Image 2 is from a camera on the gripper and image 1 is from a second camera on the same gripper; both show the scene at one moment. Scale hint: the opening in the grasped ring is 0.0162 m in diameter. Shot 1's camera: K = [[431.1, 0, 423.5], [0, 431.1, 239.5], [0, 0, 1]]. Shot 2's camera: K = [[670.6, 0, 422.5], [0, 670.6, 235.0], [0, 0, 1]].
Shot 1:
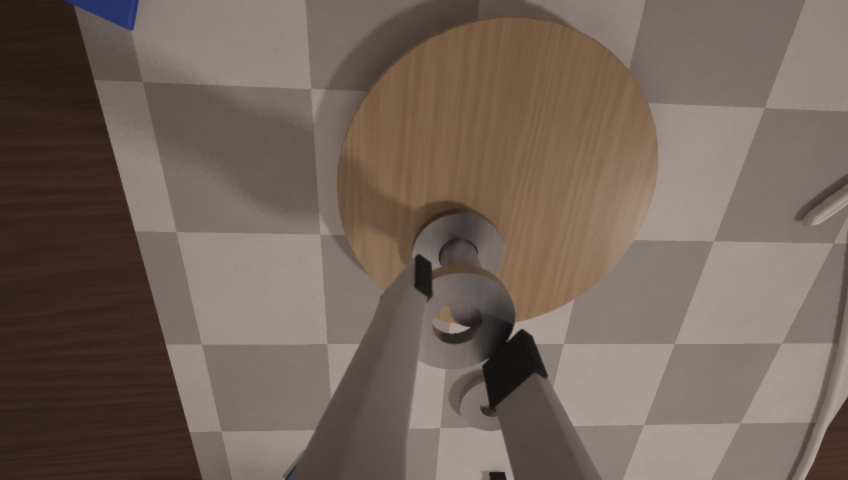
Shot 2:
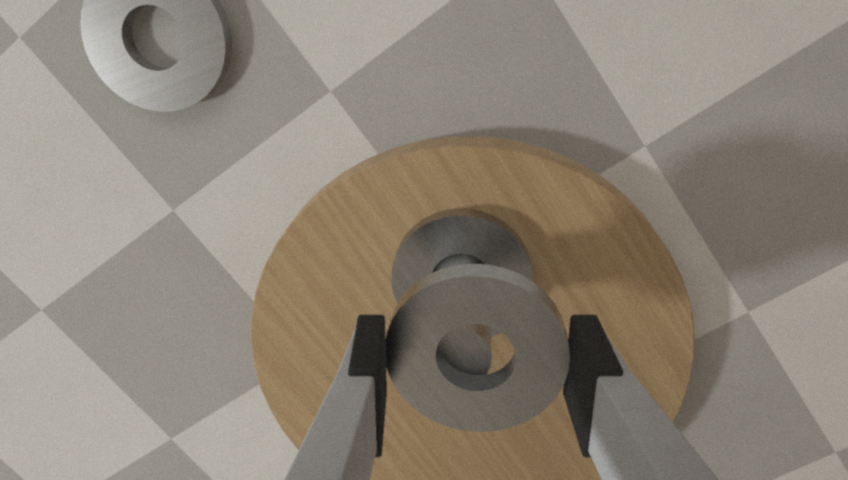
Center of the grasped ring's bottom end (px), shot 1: (454, 313)
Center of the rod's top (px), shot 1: (472, 308)
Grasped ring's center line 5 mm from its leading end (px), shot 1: (457, 322)
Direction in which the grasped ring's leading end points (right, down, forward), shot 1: [-0.10, -0.44, 0.89]
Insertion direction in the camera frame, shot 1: [-0.06, -0.44, 0.90]
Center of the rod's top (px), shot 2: (456, 358)
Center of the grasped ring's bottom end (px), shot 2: (476, 342)
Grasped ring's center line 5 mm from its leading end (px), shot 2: (475, 356)
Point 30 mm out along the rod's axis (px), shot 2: (450, 454)
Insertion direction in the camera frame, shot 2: [0.08, -0.39, 0.92]
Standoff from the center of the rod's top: 1 mm
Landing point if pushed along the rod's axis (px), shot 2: (476, 340)
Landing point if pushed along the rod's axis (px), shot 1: (454, 311)

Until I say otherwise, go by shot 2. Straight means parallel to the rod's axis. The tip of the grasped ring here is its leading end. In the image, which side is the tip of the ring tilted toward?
Right

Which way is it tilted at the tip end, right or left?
right

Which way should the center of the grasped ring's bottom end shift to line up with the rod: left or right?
Left

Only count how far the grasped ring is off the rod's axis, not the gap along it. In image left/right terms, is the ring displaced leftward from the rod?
No

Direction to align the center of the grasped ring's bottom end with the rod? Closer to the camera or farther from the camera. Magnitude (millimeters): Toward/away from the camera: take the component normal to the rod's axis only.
5 mm farther

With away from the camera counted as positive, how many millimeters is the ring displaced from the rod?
-5 mm
